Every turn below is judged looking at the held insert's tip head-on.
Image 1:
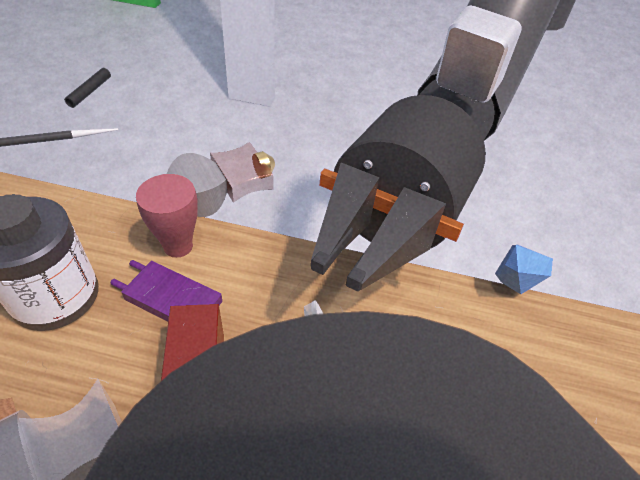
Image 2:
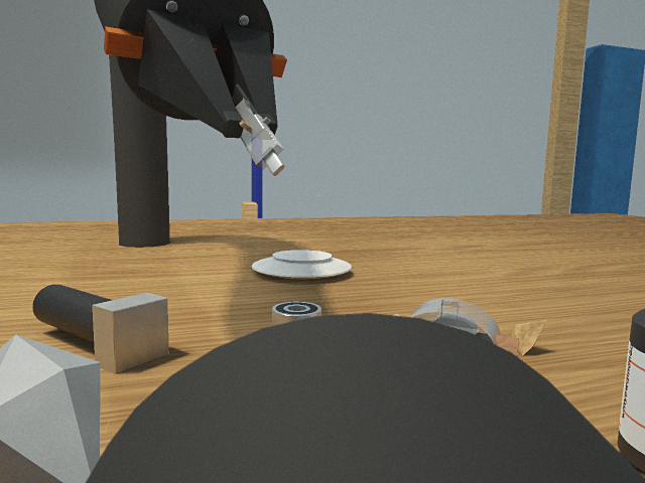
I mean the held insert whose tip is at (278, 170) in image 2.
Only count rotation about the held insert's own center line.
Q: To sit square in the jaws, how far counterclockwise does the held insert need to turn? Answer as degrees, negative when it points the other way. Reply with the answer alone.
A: 30.6
